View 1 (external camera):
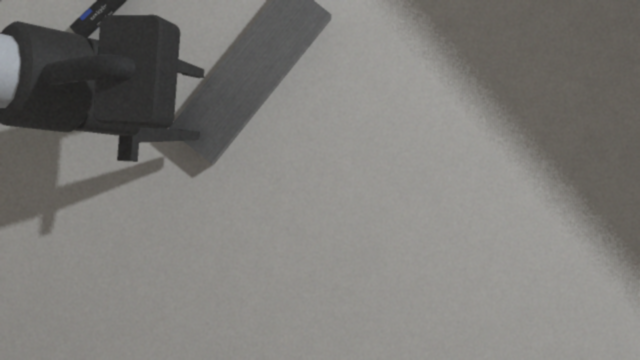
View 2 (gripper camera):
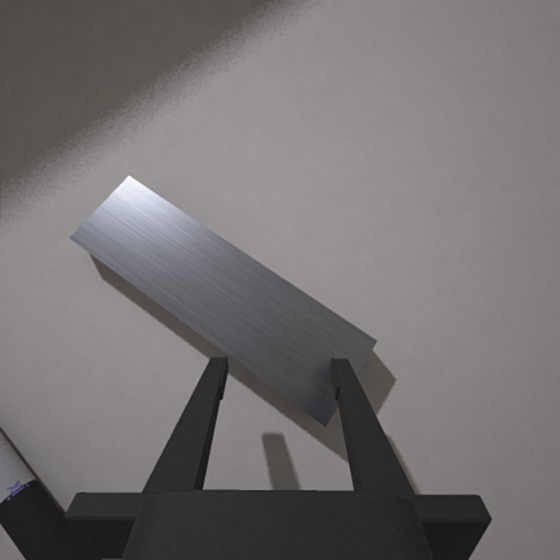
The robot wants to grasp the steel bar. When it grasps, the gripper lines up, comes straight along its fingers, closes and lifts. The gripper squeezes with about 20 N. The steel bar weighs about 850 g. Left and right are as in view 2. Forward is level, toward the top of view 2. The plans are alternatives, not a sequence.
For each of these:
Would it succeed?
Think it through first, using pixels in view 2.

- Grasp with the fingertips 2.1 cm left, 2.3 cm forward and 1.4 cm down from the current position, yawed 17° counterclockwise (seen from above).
Open fingertips: (191, 328) and (276, 302)
Their height above the table: 1.4 cm
Way in: a finger hits the steel bar at (282, 314).
Answer: No

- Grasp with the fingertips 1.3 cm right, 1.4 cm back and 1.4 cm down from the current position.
Open fingertips: (260, 397) and (356, 398)
Their height above the table: 1.5 cm
Way in: clear.
The fingers overlap it by 0.6 cm from their tips.
They meet a corner or a slope.
That's too steep for friction to hold.
Answer: No
